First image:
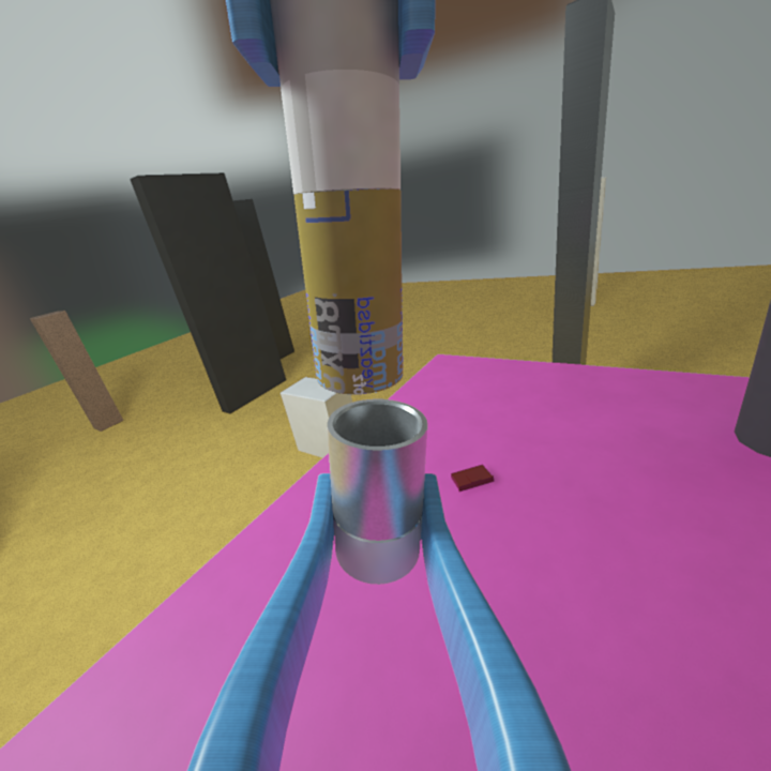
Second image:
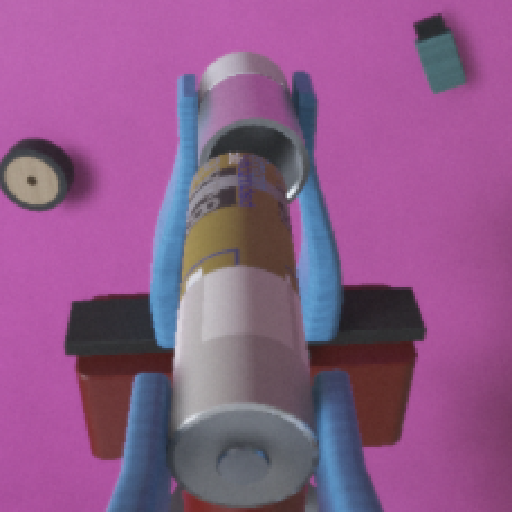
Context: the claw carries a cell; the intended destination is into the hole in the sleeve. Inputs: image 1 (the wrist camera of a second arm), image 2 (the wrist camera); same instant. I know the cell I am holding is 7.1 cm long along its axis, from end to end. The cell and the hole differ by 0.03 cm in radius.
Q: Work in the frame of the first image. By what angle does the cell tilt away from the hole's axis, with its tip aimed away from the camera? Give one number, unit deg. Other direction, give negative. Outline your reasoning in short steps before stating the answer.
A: If it were straight, the cell would be seen about 67° from end-on
It's seen about 66° from end-on
Its rear end leans 67 - 66 = 1° towards the camera, so its tip points away from the camera
=> 1

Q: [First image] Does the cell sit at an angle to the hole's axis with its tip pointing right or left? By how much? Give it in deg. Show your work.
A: Tip at (360, 376)
50 mm back along its center line: (343, 132)
If it were straight, that would be at (354, 132)
The difference has a component of 10.9 px left
At about 5.33 px/mm, that's 10.9 / 5.33 = 2.0 mm
Its rear end leans asin(2.0 / 50) = 2° that way, so its tip points right
=> 2 deg right
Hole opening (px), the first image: (377, 421)
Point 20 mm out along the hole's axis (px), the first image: (377, 347)
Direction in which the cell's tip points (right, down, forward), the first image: [0.04, 0.91, 0.42]
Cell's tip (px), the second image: (238, 194)
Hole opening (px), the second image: (254, 169)
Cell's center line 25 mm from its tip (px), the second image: (239, 263)
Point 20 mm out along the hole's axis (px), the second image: (260, 214)
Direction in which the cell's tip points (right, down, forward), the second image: [-0.02, -0.51, 0.86]
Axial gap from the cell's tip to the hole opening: 12.4 mm
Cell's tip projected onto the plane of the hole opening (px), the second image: (235, 167)
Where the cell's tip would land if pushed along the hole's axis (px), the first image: (361, 420)

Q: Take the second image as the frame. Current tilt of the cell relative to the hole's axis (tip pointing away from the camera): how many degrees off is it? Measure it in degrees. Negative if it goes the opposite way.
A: -1
